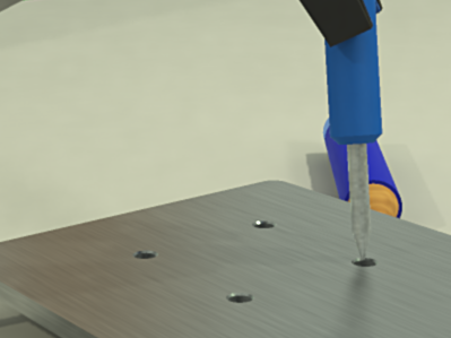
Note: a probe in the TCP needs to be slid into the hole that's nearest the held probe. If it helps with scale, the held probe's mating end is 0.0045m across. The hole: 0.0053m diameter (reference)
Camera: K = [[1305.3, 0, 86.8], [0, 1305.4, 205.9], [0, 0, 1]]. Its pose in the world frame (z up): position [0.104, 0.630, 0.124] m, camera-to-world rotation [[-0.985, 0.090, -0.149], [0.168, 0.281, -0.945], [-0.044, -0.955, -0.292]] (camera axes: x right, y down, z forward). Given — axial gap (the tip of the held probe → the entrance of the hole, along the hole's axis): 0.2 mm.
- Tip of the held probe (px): (363, 259)
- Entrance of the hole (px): (364, 262)
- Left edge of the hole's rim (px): (353, 261)
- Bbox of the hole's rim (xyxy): [353, 258, 376, 266]
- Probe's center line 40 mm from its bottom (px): (353, 89)
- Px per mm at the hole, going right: 4.4
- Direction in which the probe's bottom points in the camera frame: [0.07, 1.00, 0.07]
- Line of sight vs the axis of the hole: 70 degrees
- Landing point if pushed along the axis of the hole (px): (363, 260)
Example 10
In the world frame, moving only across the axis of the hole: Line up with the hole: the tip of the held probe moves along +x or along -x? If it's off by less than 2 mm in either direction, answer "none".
none
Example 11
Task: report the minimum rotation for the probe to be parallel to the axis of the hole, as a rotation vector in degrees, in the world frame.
[-13, 1, 0]
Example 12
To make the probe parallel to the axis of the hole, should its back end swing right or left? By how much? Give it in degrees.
Right, 4 degrees
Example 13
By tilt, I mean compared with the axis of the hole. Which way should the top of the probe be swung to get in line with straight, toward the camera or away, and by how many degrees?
Toward the camera, 13°
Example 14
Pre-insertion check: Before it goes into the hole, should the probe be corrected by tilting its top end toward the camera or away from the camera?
Its top end should be tilted 13° toward the camera.
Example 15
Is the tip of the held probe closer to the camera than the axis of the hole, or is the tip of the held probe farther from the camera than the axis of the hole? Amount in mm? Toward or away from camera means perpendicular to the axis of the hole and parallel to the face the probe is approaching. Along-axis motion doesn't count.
Farther, 1.1 mm
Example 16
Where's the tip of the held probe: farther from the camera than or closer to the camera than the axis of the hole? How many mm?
Farther, 1.1 mm
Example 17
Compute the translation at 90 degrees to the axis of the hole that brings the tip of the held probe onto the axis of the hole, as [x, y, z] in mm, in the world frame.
[0.0, 1.1, 0.0]
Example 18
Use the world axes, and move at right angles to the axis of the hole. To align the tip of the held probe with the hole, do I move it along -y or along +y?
+y
